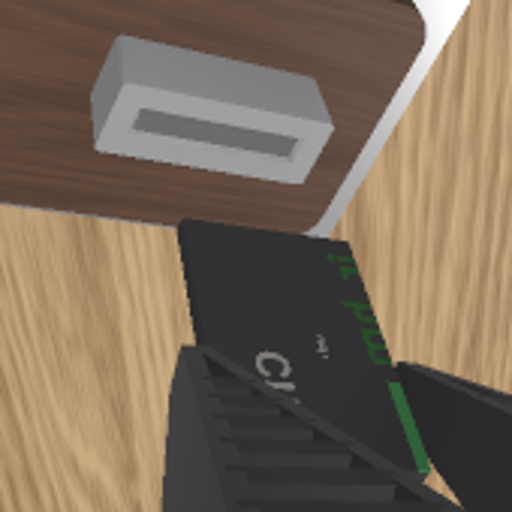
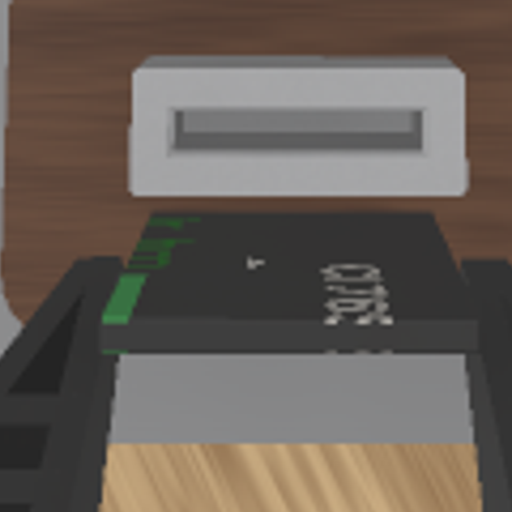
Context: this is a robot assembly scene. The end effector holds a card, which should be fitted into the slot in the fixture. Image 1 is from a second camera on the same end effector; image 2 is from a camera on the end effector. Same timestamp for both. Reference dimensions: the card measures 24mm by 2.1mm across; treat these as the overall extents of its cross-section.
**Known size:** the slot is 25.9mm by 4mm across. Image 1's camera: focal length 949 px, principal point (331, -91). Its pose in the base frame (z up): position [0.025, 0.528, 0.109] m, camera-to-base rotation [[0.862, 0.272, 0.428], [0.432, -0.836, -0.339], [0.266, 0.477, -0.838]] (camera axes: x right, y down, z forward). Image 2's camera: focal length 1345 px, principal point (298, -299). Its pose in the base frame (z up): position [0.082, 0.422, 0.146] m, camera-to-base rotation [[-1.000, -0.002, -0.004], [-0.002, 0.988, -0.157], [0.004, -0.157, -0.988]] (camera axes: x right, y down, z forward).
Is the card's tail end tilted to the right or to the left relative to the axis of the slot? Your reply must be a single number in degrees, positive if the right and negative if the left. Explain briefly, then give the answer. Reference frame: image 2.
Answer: Leading end at (292, 222)
30 mm back along its center line: (291, 327)
If it were straight, that would be at (291, 327)
The difference has a component of 0.0 px to the left
At about 15.58 px/mm, that's 0.0 / 15.58 = 0.0 mm
Its tail end leans asin(0.0 / 30) = 0° that way
Answer: 0

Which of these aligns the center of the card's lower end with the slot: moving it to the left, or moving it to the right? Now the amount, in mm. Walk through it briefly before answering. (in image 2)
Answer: Leading end at (292, 222), slot at (298, 131)
Gap along the axis ≈ 22.9 mm
Pushed straight in, it lands at (292, 172)
Its miss has a component of 6.2 px to the left
Scale that way ≈ 9.68 px/mm
Offset = 6.2 / 9.68 = 0.6 mm
Answer: Right, 0.6 mm

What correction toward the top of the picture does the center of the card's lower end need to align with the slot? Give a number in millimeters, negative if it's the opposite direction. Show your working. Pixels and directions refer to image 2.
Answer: Leading end at (292, 222), slot at (298, 131)
Gap along the axis ≈ 22.9 mm
Pushed straight in, it lands at (292, 172)
Its miss has a component of 40.5 px toward the bottom of the picture
Scale that way ≈ 10.07 px/mm
Offset = 40.5 / 10.07 = 4.0 mm
Answer: +4.0
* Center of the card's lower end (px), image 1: (265, 234)
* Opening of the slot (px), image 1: (218, 137)
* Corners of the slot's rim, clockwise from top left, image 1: (142, 111), (299, 141), (288, 160), (132, 132)
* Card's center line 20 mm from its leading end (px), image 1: (302, 371)
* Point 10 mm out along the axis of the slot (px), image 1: (230, 184)
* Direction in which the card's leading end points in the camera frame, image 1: [-0.27, -0.48, 0.84]
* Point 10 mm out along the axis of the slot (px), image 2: (298, 148)
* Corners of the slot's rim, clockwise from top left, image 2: (173, 111), (423, 112), (423, 151), (173, 151)
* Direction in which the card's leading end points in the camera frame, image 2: [0.00, 0.16, 0.99]
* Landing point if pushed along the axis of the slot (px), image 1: (233, 117)

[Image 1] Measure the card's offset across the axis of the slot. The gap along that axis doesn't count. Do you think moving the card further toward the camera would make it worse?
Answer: Yes

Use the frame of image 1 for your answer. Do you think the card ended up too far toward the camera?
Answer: Yes
